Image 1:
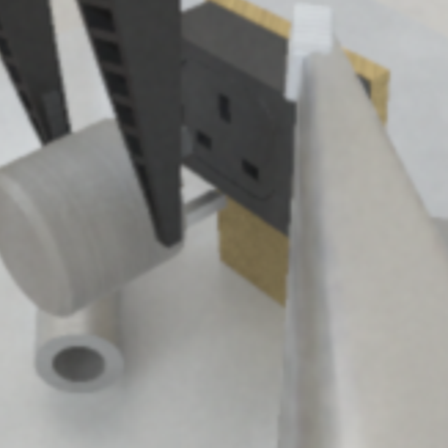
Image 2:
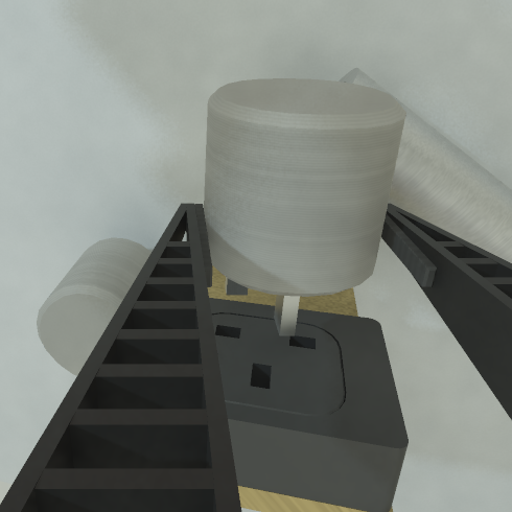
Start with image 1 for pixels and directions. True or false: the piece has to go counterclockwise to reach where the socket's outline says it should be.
False.
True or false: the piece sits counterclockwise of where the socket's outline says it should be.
True.
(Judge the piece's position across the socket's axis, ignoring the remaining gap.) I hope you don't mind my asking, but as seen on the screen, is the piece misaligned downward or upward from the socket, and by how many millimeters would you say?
Downward, 3.6 mm
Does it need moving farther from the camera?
No.
